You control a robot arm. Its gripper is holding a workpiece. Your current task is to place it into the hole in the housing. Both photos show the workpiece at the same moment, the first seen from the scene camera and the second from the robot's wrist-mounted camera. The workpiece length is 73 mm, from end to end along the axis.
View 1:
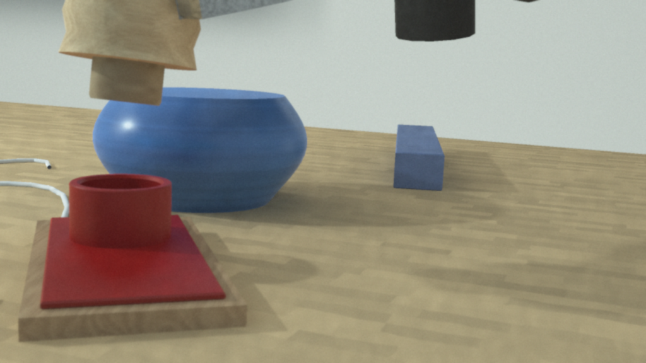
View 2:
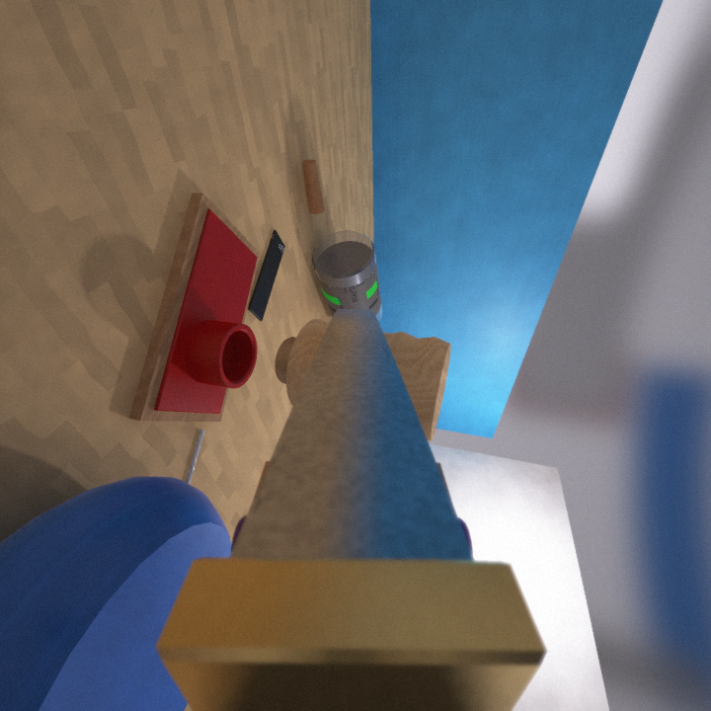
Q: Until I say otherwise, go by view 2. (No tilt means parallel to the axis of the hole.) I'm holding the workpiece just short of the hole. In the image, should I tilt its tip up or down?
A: Down
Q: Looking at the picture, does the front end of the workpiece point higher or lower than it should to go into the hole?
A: higher
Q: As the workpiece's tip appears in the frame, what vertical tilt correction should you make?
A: Tip tilted down
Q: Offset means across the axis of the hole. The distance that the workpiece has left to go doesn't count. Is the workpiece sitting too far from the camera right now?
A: No
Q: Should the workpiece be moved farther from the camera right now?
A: Yes
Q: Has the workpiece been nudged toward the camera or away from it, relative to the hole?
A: Toward it
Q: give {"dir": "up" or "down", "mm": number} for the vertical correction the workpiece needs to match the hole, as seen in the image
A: {"dir": "down", "mm": 1.7}
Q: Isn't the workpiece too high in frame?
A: Yes
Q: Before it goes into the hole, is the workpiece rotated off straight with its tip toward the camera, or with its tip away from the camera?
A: It's rotated with its tip away from the camera.
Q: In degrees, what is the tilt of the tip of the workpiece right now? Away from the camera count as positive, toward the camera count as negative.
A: +6°
